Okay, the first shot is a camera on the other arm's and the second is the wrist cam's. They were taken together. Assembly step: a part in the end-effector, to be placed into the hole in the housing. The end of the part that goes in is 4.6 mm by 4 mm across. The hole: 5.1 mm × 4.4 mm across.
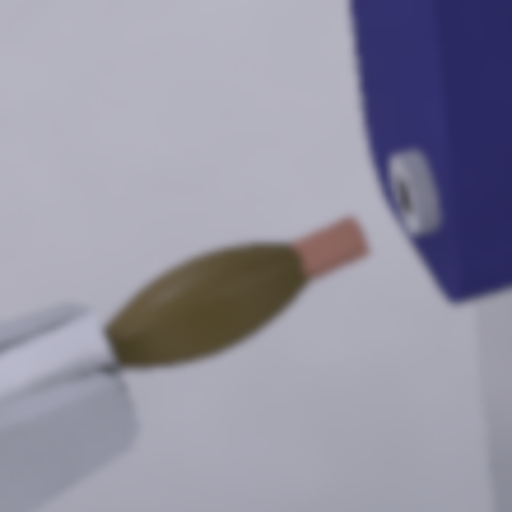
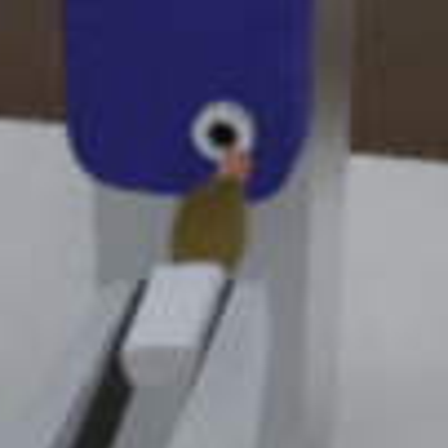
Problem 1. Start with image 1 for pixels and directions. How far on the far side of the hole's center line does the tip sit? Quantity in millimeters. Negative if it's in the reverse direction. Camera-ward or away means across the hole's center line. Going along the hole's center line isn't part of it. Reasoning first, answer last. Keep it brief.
Image 1: tip at (361, 234), hole at (404, 195)
Image 2: tip at (236, 159), hole at (222, 135)
Let g be the gap along the axis, d the offset away from image 1's camera, and s the offset downward in image 1
s ≈ 2.8 mm
In image 1 it looks 5.3 mm out along the axis: 0.98 g + 0.21 d = 5.3
In image 2 it looks 1.9 mm out along the axis: 0.47 g + 0.79 d + 0.39 s = 1.9
Solving: g = 5.9 mm, d = -2.5 mm
So: -2.5

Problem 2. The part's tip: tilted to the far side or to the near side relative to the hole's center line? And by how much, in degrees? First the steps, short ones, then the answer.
If it were straight, the part would be seen about 79° from end-on
It's seen about 83° from end-on
Its rear end leans 83 - 79 = 4° to the far side, so its tip points to the near side
So: 4 deg to the near side

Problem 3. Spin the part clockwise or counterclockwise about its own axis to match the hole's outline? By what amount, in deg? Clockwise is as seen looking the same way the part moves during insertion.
Can't tell exactly from this view: somewhere between 38 deg clockwise and 1 deg clockwise. I'd look again from closer, or from another side.

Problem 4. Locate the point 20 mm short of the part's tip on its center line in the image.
(187, 314)

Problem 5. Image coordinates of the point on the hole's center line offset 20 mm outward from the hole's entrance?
(223, 244)

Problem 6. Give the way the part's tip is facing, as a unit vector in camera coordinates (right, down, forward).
[0.87, -0.41, 0.26]

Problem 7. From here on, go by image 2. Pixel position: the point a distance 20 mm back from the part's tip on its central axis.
(206, 242)

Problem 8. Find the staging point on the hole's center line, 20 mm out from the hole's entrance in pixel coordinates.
(185, 192)

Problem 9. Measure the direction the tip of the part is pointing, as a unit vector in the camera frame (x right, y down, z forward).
[0.01, -0.58, 0.81]

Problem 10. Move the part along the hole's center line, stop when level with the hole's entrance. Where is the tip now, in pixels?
(246, 143)

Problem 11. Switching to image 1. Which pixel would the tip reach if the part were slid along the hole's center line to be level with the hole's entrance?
(415, 219)
